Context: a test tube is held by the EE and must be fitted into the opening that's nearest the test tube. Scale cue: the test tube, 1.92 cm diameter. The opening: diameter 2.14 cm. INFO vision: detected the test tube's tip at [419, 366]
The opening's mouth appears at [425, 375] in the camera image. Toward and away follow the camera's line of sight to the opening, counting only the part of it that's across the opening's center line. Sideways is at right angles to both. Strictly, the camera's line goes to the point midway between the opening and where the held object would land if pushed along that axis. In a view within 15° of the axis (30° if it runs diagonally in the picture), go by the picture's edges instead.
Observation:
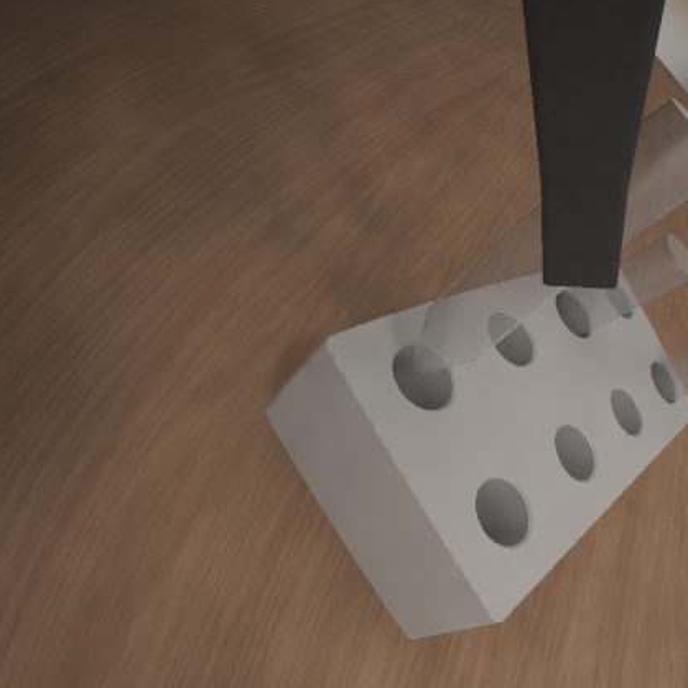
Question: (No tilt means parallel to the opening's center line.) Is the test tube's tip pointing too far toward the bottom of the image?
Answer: Yes
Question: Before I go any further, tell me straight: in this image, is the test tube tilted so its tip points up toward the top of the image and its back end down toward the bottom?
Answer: No
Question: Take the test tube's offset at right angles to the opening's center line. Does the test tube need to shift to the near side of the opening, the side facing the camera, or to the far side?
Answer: far
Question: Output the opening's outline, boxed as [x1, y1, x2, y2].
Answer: [394, 343, 454, 408]
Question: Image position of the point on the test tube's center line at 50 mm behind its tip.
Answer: [543, 253]
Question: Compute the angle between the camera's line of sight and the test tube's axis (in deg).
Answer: 50.9°
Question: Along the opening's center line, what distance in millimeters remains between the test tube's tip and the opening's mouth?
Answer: 4.2 mm
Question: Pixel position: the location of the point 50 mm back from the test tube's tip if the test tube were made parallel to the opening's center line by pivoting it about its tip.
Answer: [550, 274]
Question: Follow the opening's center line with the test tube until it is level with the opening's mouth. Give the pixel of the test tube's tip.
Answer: [411, 372]
